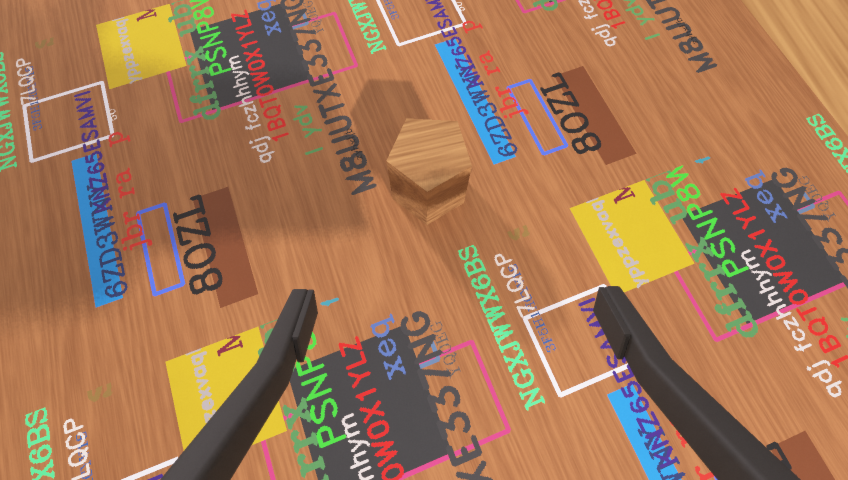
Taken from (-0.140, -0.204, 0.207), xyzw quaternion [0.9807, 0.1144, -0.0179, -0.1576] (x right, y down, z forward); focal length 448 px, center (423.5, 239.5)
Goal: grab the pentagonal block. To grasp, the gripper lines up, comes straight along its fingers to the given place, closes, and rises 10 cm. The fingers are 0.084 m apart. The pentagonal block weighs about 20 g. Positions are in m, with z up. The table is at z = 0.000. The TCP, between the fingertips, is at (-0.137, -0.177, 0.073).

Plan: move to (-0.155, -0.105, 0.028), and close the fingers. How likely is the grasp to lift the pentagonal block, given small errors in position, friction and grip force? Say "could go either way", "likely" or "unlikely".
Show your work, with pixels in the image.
Open fingertips: (348, 154) and (535, 153)
Their height above the table: 0.028 m
Way in: clear.
The fingers overlap it by 0.023 m from their tips.
Width at the pads: 0.034 m
Once gripped, the pads press on it head-on.
Weight: about 20 g
Center of mass: (429, 172)
The pads can hold that.
Answer: likely

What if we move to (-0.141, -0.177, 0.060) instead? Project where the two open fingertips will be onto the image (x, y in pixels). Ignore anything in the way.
(313, 305) and (568, 303)

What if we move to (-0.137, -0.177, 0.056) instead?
(327, 310) and (576, 308)
